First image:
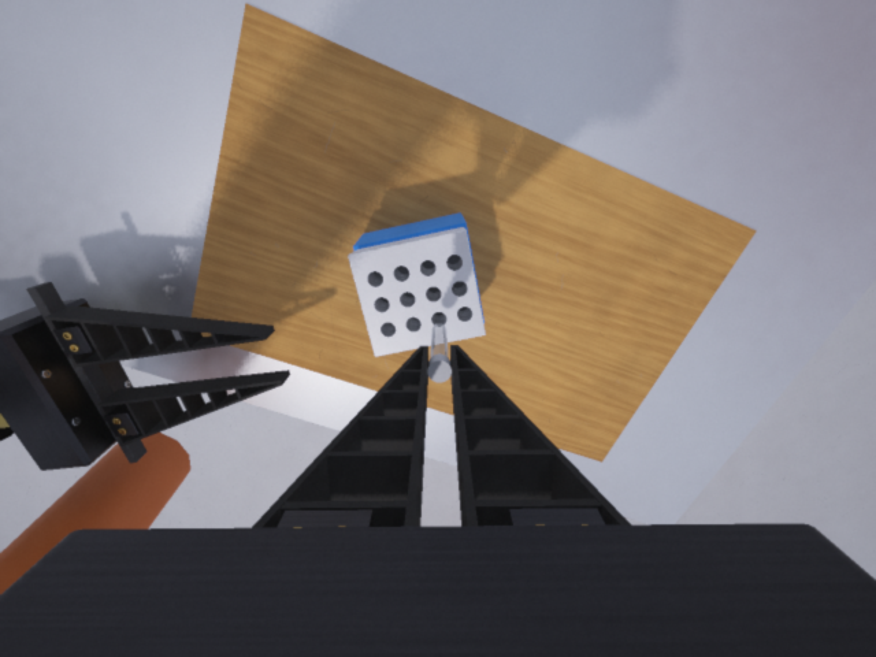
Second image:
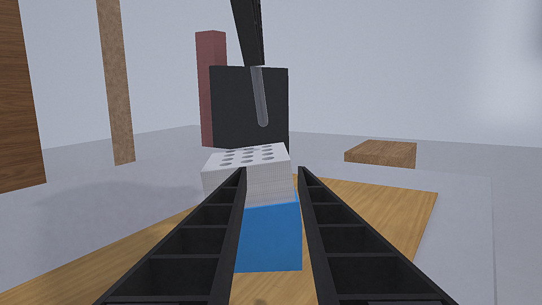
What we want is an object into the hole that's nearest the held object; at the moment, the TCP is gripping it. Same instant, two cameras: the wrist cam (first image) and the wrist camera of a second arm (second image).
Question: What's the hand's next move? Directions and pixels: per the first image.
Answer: It's lined up and straight, so slide it straight in.
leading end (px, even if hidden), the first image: (439, 328)
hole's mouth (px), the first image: (439, 319)
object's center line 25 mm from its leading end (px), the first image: (439, 343)
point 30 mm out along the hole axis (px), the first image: (439, 334)
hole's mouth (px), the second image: (267, 149)
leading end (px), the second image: (263, 126)
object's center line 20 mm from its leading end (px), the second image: (260, 101)
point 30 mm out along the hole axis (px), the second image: (262, 113)
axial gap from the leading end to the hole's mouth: 19.6 mm
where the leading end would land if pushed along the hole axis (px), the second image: (267, 149)
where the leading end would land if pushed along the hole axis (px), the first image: (439, 319)
